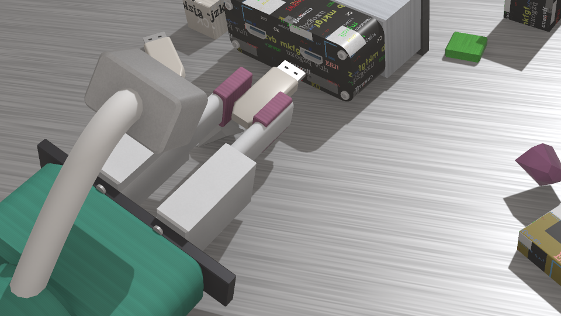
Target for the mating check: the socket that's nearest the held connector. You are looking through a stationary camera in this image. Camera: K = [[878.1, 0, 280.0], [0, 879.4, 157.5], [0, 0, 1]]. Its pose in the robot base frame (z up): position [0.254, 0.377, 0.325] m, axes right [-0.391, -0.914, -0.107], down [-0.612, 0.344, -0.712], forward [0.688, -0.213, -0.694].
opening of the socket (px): (311, 56)
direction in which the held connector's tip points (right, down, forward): [0.59, -0.60, 0.54]
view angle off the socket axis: 55°
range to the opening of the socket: 48.5 cm

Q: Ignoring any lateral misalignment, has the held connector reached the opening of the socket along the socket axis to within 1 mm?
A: no
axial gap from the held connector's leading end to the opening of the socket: 13.9 mm
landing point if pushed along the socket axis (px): (311, 55)

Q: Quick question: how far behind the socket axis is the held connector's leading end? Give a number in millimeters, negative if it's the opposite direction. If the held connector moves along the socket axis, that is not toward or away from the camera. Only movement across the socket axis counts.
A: -0.7

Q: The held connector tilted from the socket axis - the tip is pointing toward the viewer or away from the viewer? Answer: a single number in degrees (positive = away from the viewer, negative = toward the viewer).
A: 4

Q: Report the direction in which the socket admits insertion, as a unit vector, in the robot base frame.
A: [0.43, -0.90, 0.00]

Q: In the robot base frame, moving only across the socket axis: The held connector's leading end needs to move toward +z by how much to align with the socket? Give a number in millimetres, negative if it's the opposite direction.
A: -0.7

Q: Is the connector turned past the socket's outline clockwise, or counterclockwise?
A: clockwise

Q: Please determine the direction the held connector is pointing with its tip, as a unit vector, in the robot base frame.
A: [0.51, -0.86, -0.01]

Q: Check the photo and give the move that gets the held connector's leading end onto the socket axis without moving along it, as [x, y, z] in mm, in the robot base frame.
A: [0.3, 0.1, -0.7]
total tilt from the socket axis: 5°
